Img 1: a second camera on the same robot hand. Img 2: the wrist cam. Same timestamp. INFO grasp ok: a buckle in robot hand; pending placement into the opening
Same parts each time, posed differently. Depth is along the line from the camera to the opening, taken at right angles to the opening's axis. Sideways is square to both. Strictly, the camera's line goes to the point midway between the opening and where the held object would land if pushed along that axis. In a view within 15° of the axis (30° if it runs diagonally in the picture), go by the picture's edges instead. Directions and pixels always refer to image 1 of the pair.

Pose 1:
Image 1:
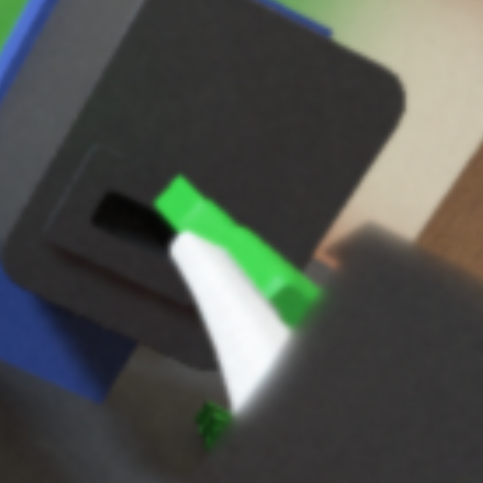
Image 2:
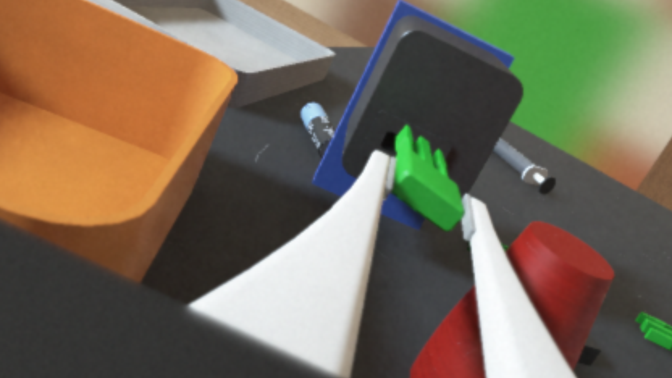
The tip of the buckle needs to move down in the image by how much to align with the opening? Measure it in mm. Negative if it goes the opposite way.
7.7
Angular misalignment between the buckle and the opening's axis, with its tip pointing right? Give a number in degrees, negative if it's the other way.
0
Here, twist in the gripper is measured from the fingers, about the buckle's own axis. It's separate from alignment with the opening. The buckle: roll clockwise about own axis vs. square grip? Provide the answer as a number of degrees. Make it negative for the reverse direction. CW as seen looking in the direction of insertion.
12
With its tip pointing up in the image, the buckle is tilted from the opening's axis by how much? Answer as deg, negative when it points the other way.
1

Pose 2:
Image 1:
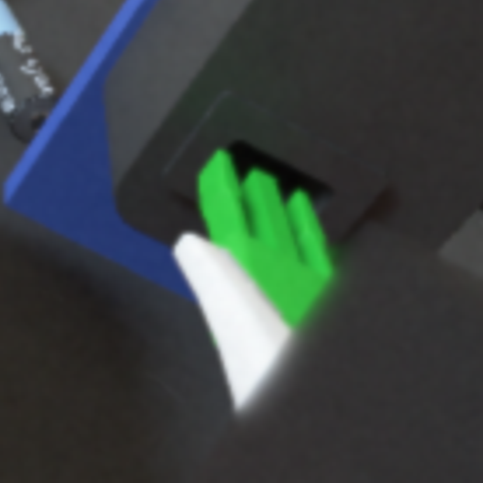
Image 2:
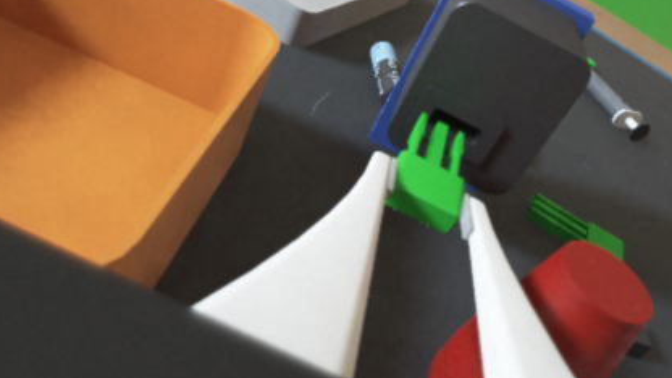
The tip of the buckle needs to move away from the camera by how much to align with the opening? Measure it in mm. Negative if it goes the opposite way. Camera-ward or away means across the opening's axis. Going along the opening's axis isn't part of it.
4.0
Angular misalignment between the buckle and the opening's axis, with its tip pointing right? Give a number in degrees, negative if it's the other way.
0
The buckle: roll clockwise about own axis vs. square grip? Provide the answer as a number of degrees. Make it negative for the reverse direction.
0
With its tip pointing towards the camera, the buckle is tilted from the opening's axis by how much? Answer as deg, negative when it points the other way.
0
